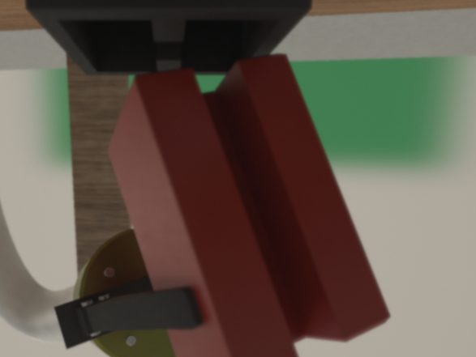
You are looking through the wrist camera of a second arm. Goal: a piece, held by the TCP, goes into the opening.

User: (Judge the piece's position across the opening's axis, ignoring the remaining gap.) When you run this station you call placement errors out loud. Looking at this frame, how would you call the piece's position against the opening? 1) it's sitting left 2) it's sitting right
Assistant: 2

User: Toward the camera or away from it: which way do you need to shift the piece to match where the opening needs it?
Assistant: Toward

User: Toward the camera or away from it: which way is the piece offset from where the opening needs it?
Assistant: Away

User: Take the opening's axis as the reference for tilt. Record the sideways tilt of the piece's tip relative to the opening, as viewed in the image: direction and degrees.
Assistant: Left, 19.0°

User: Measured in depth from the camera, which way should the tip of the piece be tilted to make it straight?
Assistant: Toward the camera

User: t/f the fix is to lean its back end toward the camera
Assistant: false

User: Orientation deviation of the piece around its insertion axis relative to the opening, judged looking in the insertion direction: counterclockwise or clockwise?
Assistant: clockwise

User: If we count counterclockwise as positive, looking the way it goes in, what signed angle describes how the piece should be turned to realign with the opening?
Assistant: 20.0°
